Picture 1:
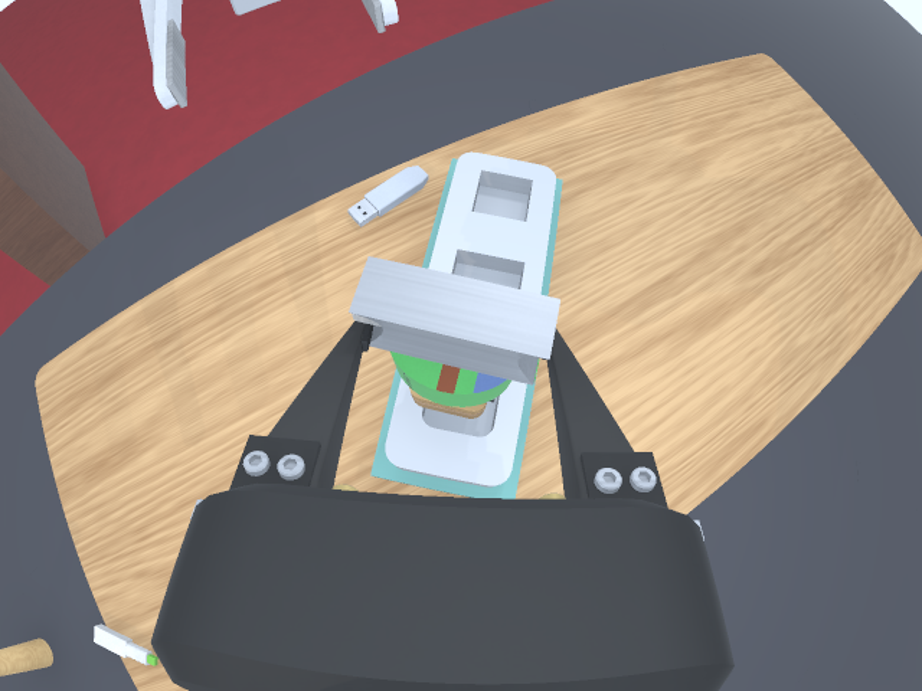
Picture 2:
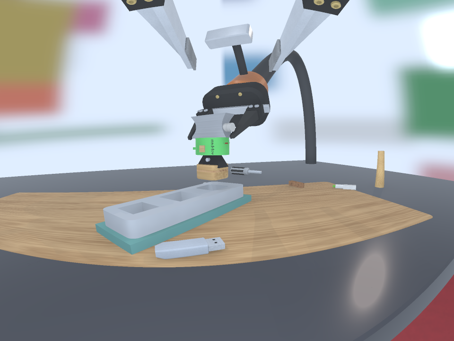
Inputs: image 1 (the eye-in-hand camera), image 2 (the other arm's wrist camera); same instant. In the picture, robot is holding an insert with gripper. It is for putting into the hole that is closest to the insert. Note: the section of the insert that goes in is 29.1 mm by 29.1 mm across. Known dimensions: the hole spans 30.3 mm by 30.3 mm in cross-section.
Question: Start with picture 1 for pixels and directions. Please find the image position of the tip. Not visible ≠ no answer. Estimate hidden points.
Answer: (454, 378)
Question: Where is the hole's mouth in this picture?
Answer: (462, 397)
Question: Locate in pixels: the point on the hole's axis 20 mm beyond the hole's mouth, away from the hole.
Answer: (464, 385)
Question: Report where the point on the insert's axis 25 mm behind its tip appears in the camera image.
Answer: (454, 360)
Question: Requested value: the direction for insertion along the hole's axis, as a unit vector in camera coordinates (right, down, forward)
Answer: [-0.03, 0.32, 0.95]
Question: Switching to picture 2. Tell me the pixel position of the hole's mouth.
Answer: (212, 187)
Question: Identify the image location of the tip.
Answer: (212, 178)
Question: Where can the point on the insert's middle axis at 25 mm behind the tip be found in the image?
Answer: (212, 156)
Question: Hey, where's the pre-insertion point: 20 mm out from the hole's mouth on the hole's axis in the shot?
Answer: (211, 170)
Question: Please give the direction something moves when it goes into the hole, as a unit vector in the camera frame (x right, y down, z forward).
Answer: [0.02, 0.99, 0.12]
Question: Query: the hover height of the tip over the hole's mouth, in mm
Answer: 12
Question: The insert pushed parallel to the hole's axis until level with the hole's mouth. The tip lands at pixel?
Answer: (212, 188)
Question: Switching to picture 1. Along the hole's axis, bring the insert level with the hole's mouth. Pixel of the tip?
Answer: (453, 386)
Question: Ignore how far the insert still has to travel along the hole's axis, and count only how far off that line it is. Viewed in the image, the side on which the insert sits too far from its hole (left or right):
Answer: Left
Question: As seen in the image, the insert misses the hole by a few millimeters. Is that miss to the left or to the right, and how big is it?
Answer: To the left, 4 mm
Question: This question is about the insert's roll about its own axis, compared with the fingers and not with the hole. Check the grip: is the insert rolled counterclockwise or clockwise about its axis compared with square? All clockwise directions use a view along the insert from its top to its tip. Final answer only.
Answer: clockwise
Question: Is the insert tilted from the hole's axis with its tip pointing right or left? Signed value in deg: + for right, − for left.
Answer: 1.0
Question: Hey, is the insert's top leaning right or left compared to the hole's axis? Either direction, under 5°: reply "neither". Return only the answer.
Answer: neither
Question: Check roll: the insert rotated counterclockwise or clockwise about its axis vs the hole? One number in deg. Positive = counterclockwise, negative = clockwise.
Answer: -2.4
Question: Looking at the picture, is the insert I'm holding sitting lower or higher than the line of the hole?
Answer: higher
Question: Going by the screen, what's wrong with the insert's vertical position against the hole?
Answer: It's high
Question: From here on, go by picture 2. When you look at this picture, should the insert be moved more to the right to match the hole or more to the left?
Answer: left
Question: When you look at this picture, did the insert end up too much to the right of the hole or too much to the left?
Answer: right
